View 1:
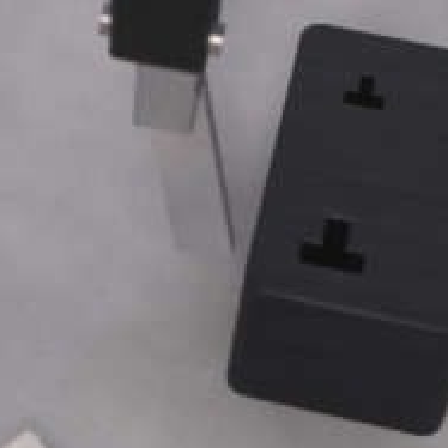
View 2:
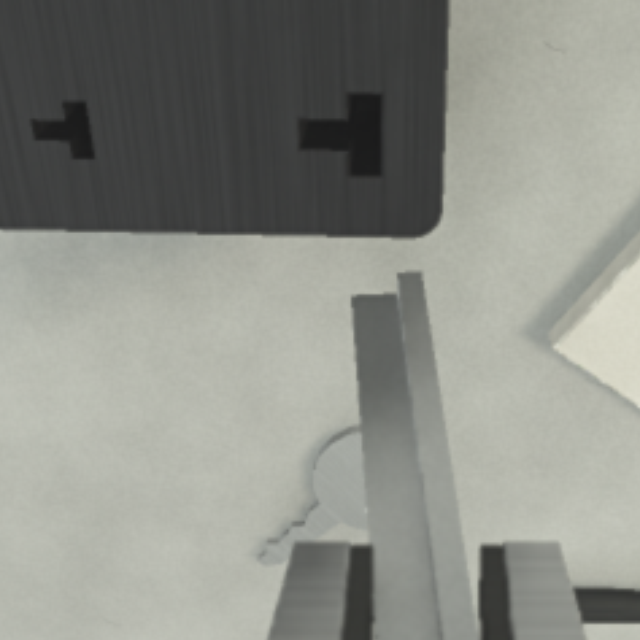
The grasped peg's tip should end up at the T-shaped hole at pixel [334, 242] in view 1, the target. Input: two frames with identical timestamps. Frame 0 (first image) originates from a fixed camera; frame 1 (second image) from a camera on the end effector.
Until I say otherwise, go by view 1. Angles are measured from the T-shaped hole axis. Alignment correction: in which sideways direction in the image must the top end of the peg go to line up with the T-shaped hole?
Right
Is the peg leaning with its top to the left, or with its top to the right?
Top to the left
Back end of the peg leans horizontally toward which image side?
Left
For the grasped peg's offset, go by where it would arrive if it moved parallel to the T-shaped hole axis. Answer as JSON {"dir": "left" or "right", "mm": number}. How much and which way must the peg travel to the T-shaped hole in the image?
{"dir": "right", "mm": 22.5}
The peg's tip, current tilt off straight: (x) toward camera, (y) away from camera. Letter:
y
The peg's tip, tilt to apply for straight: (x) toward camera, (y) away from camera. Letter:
x
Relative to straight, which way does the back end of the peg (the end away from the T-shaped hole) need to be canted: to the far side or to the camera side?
Far side
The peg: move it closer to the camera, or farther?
Farther
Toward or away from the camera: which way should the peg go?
Away from the camera
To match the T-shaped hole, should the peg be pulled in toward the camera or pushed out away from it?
Pushed out
